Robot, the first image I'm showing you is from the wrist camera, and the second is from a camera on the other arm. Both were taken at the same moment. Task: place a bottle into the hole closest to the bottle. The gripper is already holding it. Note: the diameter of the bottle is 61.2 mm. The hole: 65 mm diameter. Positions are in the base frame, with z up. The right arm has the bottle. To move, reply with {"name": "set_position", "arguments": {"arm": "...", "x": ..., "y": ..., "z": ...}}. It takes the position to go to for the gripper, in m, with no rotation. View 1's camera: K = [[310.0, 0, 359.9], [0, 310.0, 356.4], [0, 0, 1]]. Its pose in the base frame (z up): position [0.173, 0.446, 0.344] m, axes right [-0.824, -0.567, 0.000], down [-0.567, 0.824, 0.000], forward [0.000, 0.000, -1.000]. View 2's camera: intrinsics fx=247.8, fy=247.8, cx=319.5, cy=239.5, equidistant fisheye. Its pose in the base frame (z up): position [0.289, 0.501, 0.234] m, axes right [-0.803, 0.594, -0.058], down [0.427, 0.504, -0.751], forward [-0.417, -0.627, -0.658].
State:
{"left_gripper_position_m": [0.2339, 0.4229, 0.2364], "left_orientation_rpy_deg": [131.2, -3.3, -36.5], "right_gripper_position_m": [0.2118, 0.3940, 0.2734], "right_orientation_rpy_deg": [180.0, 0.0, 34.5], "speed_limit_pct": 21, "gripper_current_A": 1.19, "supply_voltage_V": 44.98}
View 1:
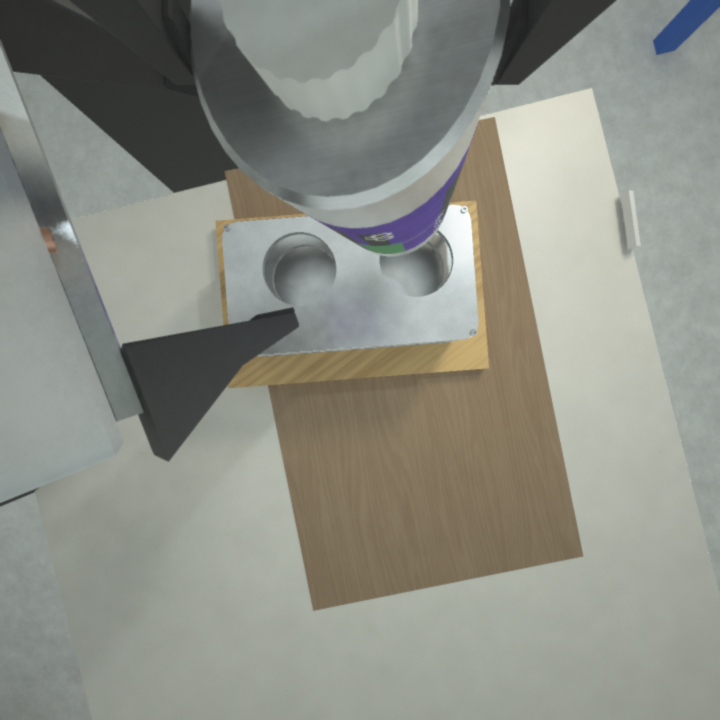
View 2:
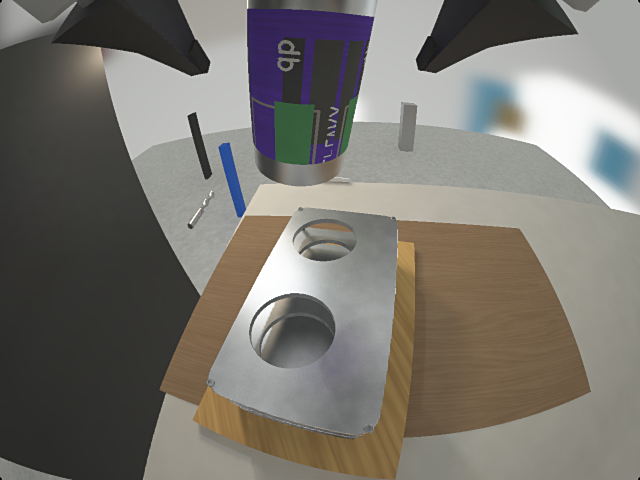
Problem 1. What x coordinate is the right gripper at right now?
0.2118
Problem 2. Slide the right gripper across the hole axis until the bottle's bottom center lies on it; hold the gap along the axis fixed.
{"name": "set_position", "arguments": {"arm": "right", "x": 0.1846, "y": 0.3793, "z": 0.2734}}
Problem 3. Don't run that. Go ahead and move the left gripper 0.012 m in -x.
{"name": "set_position", "arguments": {"arm": "left", "x": 0.2219, "y": 0.4229, "z": 0.2364}}
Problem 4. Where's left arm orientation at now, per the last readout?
[131.2, -3.3, -36.5]
